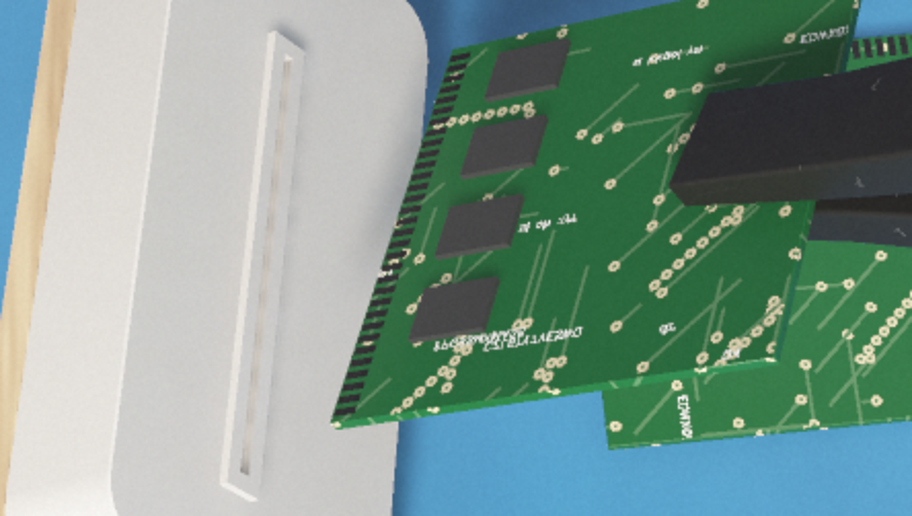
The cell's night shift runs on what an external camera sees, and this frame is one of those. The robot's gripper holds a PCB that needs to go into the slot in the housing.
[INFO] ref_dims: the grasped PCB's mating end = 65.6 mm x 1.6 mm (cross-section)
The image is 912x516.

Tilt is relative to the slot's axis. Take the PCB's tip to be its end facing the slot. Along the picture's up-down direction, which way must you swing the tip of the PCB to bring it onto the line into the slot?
Downward

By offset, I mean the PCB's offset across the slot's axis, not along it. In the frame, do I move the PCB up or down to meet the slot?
up

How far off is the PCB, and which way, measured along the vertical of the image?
1.1 mm toward the bottom

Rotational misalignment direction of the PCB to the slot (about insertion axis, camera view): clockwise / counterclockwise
clockwise
